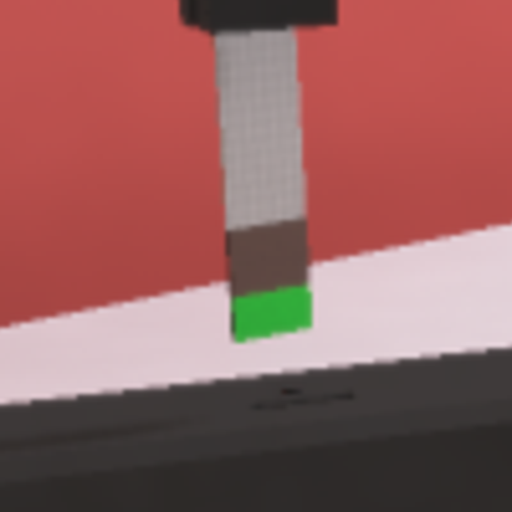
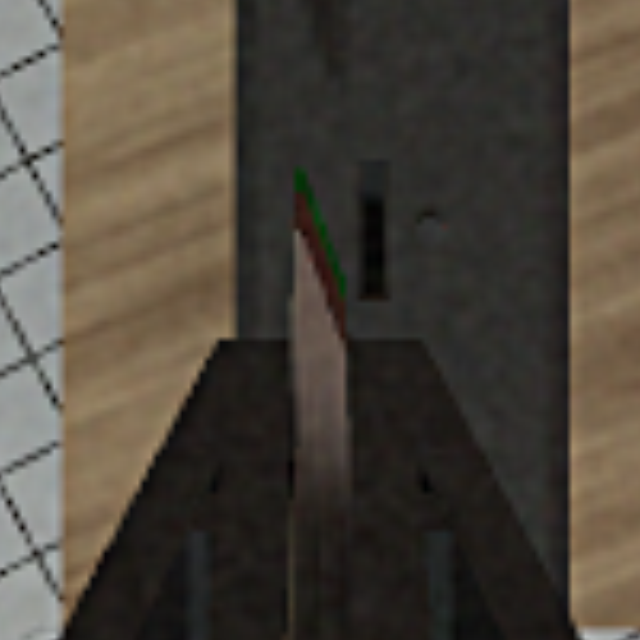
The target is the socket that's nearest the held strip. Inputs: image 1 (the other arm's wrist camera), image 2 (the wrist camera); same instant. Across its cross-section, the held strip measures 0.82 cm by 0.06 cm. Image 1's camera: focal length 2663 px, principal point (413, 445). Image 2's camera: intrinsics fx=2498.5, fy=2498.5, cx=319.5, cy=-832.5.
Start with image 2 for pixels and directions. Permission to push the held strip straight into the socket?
Not yet. Roll the held strip 20 deg clockwise, as seen from its tail end. Move the held strip 3.5 mm right and 3.4 mm away from the camera. Then slide it straight in.
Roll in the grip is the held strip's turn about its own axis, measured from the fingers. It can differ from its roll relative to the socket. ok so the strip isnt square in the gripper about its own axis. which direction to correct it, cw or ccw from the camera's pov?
cw
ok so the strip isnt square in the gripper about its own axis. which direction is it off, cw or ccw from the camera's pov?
ccw
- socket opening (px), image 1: (303, 400)
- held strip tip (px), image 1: (273, 335)
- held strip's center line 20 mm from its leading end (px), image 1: (259, 108)
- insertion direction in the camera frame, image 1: [0.05, 0.97, 0.25]
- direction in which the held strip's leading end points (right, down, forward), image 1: [0.05, 0.97, 0.25]
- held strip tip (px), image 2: (320, 225)
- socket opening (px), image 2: (372, 229)
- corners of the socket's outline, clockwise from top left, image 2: (360, 162), (384, 162), (384, 296), (360, 296)
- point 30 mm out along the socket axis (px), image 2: (383, 452)
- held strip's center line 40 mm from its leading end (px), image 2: (320, 561)
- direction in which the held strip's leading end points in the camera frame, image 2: [0.00, 0.00, 1.00]
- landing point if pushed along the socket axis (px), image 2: (320, 182)
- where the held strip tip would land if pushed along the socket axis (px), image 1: (277, 413)
